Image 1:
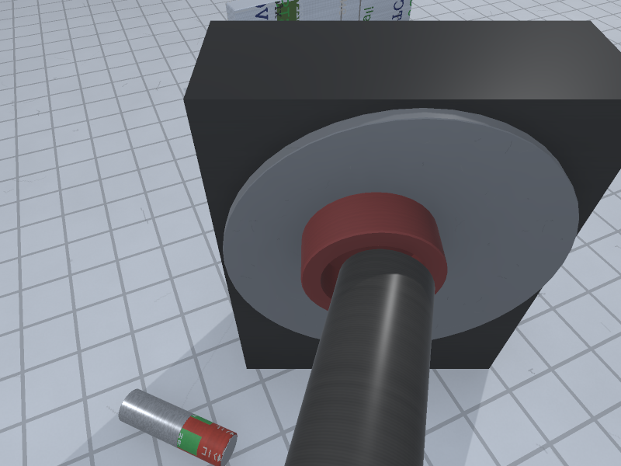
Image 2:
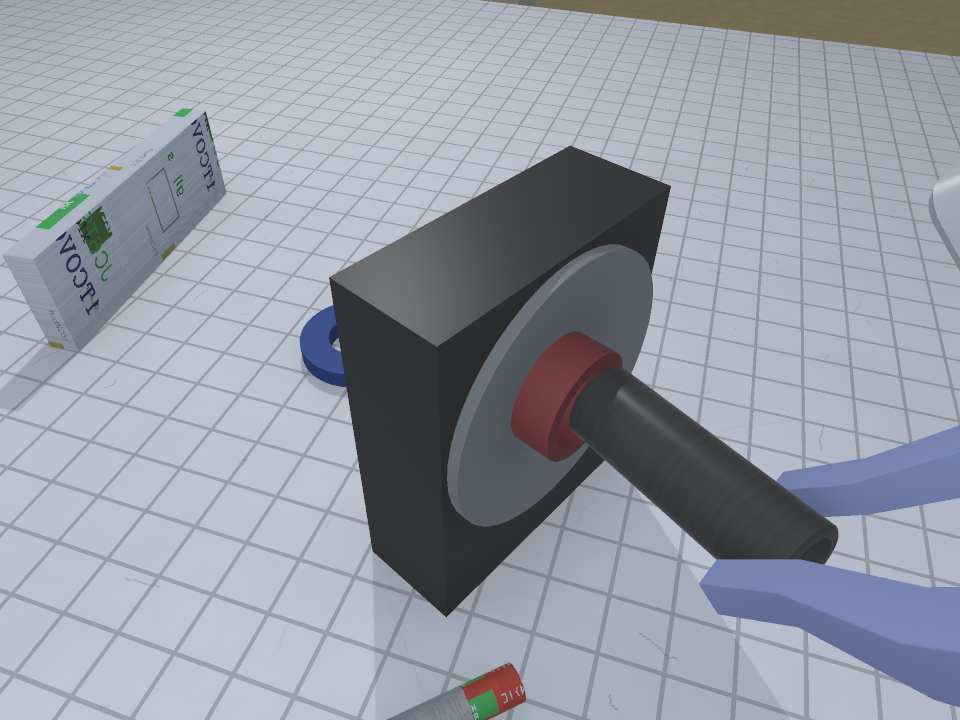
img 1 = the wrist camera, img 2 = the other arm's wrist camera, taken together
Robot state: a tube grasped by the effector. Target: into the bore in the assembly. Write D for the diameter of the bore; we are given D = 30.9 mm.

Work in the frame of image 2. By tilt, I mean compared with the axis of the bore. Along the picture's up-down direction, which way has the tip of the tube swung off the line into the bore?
Upward
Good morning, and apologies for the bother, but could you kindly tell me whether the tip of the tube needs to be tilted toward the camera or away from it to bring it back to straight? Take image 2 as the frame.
Toward
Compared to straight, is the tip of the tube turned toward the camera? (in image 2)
No
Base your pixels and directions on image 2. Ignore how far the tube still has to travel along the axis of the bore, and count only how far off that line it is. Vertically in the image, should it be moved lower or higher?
Lower
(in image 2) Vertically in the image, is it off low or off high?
High
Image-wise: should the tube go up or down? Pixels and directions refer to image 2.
Down
